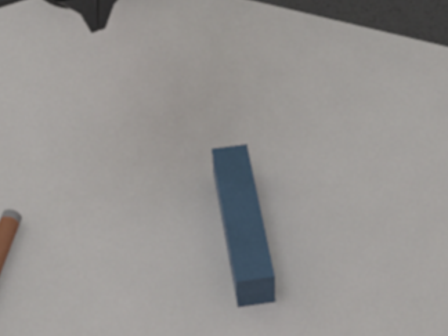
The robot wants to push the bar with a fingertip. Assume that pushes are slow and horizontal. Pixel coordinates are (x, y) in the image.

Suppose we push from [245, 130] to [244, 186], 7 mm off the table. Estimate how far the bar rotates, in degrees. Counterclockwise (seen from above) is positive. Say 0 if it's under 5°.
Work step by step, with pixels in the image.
In the image, it goes mostly down.
The center of mass is at [242, 222]. Projected to the push's height, it's at [242, 230].
The push's line passes through the center of mass.
Pushing down, through the center of mass, slides it with almost no turn.
Answer: 0
